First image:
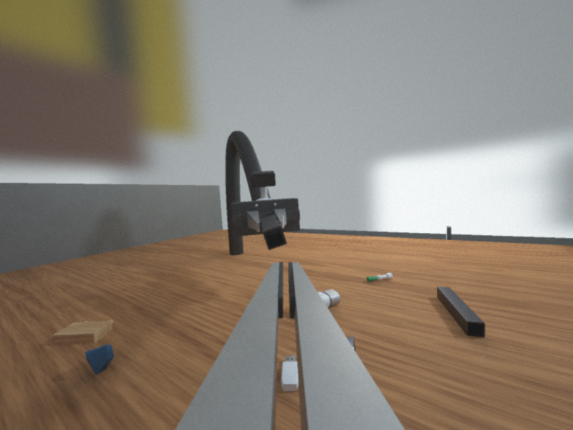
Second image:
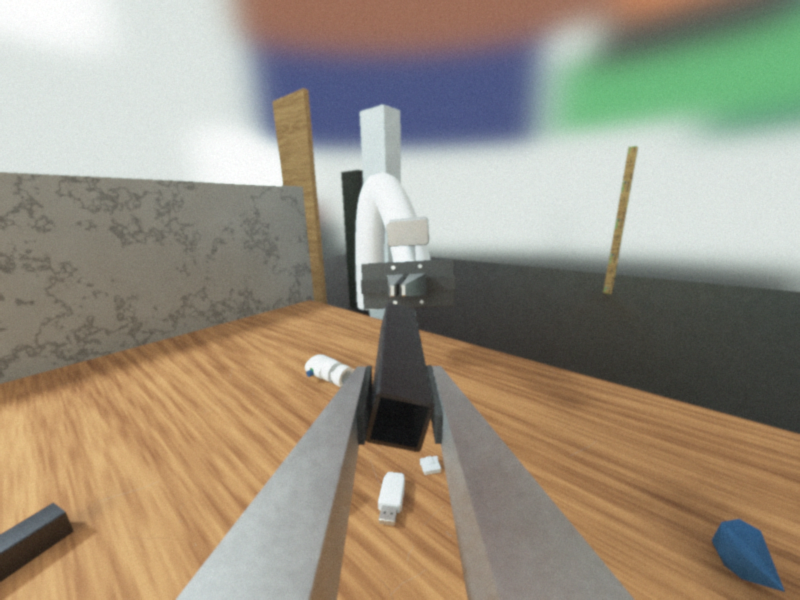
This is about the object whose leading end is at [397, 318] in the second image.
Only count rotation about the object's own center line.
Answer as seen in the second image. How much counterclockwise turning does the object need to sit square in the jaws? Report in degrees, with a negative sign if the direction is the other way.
14

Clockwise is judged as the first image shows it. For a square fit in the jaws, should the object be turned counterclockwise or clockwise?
clockwise

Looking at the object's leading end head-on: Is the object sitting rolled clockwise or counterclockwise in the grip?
counterclockwise
